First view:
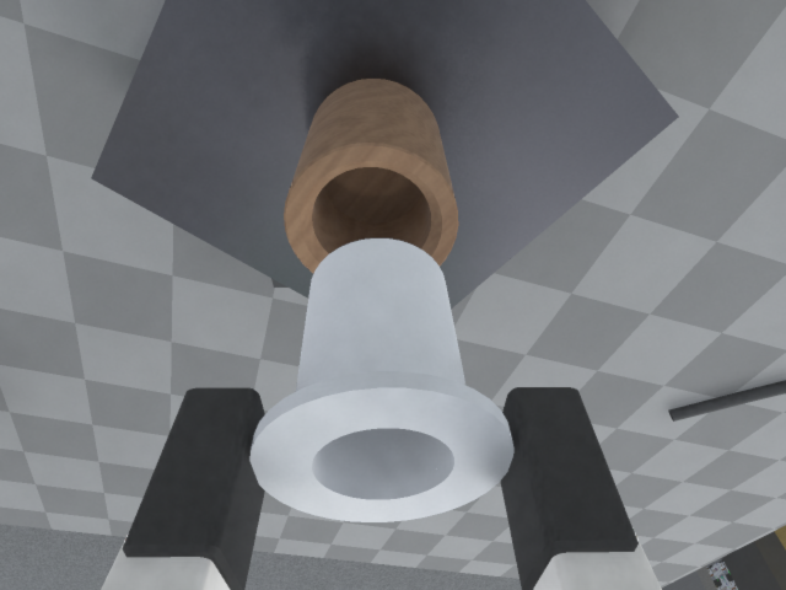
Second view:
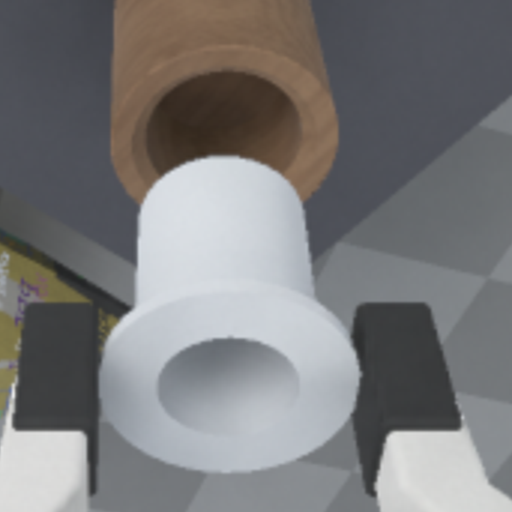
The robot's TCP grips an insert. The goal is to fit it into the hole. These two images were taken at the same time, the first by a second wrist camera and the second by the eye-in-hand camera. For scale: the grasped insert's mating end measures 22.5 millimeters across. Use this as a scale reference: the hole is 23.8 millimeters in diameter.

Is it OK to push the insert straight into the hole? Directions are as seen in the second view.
Not yet. Shift the insert 1.5 mm right and 0.9 mm away from the camera. Then guide it straight in.
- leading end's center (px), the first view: (378, 294)
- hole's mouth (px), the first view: (371, 228)
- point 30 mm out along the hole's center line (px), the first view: (366, 338)
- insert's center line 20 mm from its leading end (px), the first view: (381, 393)
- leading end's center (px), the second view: (221, 224)
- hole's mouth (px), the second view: (224, 146)
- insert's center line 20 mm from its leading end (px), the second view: (225, 325)
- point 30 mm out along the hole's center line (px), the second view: (237, 282)
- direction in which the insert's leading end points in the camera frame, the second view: [0.03, -0.65, 0.76]
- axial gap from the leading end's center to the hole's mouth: 19.2 mm
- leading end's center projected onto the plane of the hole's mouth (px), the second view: (214, 142)
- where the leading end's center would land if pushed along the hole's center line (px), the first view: (379, 231)
